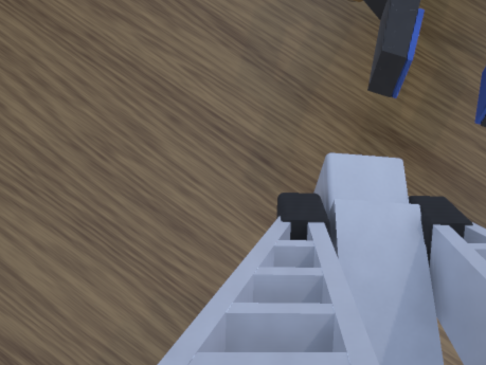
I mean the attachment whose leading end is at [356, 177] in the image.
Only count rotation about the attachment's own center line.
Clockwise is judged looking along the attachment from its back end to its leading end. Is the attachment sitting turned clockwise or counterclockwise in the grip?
Clockwise
